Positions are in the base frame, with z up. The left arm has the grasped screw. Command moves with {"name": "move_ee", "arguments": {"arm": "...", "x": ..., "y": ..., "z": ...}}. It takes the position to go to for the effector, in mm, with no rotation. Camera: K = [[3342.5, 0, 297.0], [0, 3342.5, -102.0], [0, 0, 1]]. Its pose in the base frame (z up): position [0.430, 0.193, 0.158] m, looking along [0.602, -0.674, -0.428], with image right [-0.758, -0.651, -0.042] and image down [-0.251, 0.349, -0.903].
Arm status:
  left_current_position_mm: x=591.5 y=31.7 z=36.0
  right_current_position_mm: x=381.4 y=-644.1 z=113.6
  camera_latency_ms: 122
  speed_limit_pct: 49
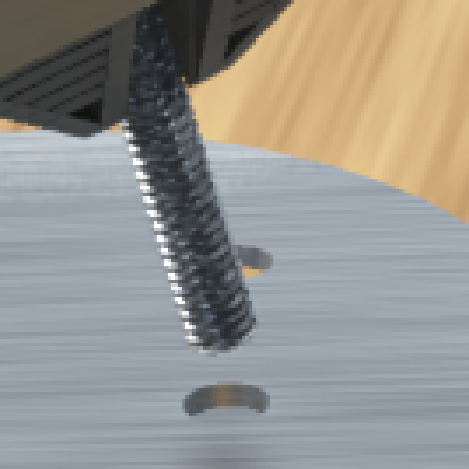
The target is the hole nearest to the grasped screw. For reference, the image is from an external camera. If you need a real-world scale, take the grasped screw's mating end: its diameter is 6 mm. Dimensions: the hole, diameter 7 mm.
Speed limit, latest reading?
49%
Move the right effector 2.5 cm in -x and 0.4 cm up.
{"name": "move_ee", "arguments": {"arm": "right", "x": 356.4, "y": -644.1, "z": 117.6}}
